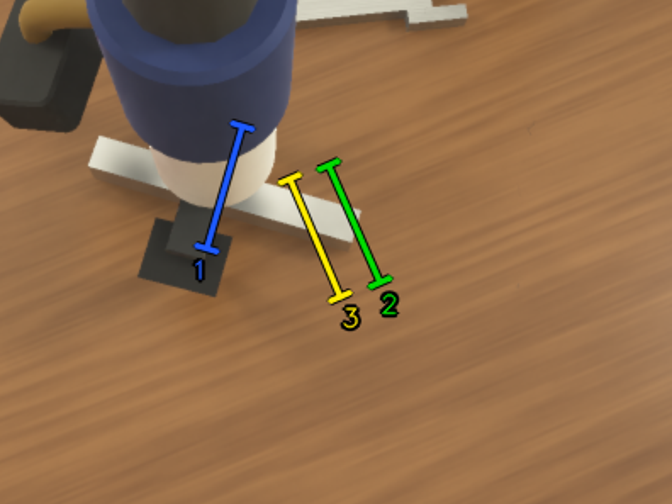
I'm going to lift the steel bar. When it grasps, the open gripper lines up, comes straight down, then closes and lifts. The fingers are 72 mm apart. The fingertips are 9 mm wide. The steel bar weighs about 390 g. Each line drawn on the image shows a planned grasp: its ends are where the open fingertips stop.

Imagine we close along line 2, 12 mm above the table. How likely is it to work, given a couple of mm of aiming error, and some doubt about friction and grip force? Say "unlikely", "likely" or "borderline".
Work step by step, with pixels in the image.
Open fingertips: (328, 165) and (380, 282)
Way in: clear.
The fingers overlap it by 6 mm from their tips.
They meet a corner or a slope.
That's too steep for friction to hold.
Answer: unlikely
